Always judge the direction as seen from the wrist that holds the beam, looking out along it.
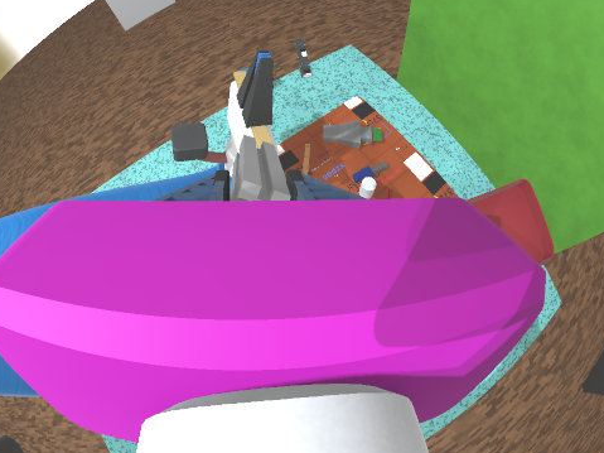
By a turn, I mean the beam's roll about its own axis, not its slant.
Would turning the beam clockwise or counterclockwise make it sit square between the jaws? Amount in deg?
counterclockwise, 19.8°
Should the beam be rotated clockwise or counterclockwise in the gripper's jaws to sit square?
counterclockwise
